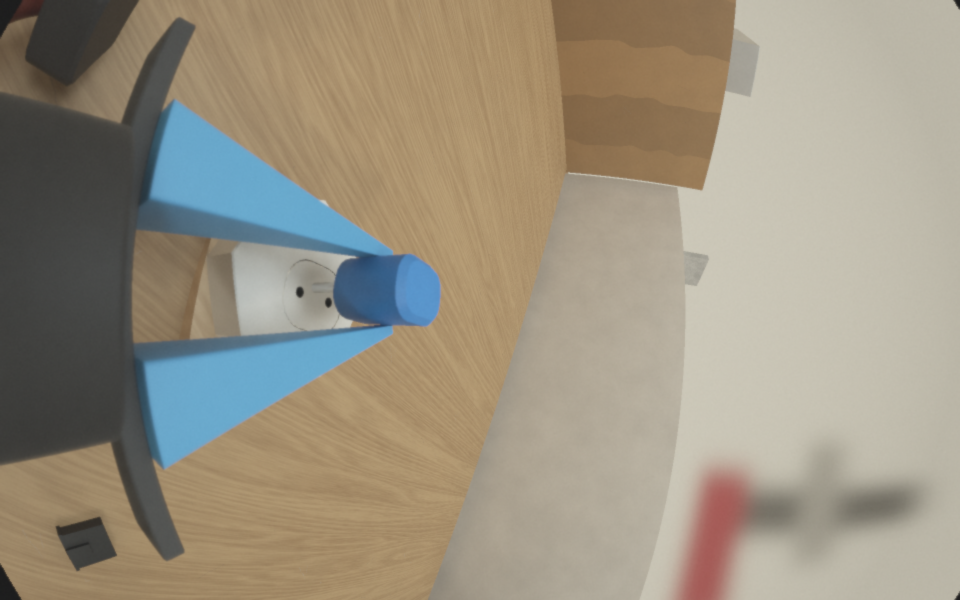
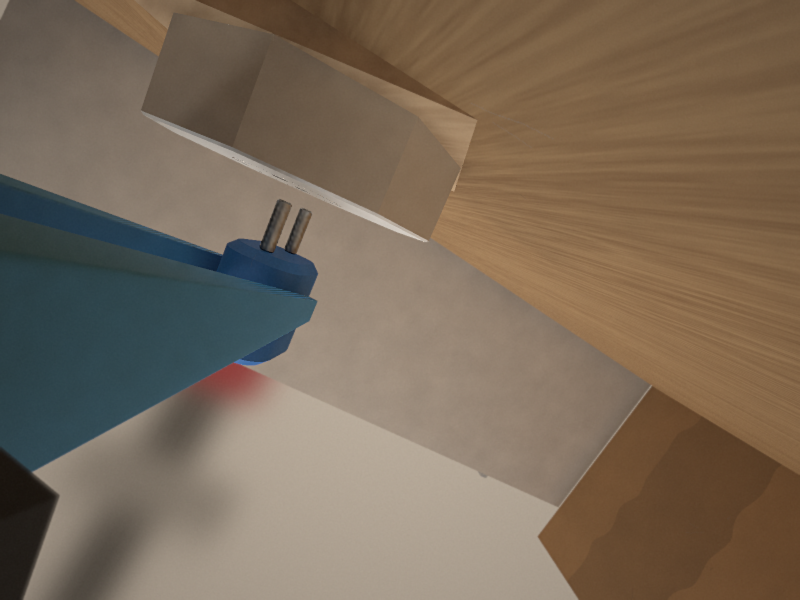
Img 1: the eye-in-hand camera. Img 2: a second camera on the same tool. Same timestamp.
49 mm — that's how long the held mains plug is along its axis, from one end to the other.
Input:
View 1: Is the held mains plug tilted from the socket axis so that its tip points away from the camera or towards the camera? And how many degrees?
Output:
0 degrees

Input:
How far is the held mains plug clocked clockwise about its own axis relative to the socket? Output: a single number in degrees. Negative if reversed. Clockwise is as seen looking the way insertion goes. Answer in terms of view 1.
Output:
-2

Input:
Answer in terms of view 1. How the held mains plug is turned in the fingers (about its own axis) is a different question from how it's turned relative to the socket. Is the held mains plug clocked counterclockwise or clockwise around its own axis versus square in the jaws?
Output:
clockwise

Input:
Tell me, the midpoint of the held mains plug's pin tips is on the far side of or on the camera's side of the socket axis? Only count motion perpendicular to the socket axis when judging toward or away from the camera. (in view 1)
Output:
far side

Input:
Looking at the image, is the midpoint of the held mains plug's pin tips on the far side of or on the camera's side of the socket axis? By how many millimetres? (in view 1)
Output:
3.9 mm to the far side
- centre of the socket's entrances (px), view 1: [314, 297]
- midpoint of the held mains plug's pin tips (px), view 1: [328, 292]
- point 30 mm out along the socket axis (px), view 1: [367, 297]
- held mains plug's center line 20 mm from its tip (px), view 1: [363, 292]
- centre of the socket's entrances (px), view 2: [291, 184]
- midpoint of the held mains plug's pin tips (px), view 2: [296, 205]
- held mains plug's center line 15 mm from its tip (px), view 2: [279, 250]
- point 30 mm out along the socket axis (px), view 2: [255, 275]
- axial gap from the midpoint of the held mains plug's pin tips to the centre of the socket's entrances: 5.2 mm
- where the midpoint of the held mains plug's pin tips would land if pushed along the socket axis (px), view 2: [303, 189]
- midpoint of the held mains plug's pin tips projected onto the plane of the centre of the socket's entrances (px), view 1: [320, 293]

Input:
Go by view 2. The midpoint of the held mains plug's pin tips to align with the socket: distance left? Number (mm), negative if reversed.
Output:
3.8

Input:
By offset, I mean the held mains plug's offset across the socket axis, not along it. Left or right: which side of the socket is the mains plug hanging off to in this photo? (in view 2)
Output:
right
